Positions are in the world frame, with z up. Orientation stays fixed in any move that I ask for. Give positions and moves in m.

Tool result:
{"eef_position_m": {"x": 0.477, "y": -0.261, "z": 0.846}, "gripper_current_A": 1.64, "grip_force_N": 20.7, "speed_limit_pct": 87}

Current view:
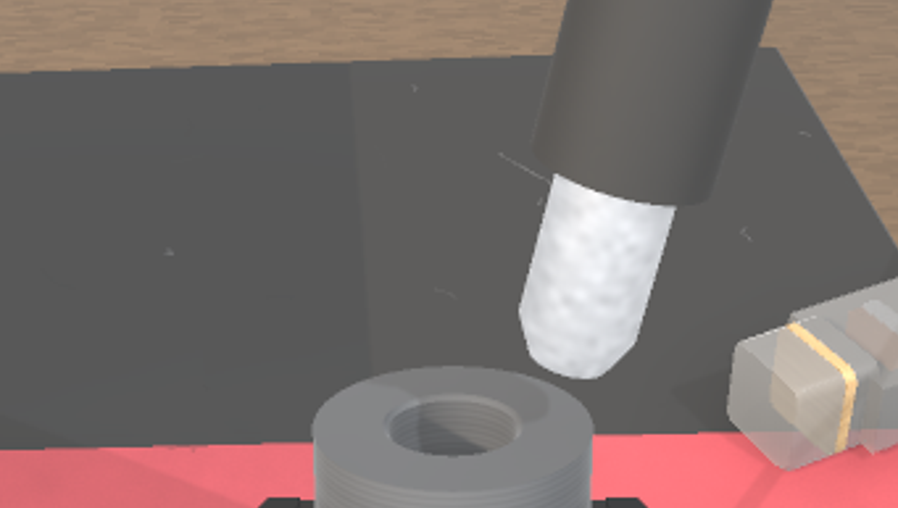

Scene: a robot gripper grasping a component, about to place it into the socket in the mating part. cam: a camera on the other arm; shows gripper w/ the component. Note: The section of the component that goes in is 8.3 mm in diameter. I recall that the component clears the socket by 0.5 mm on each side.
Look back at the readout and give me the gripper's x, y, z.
{"x": 0.477, "y": -0.261, "z": 0.846}
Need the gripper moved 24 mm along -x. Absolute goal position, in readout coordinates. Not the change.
{"x": 0.453, "y": -0.261, "z": 0.846}
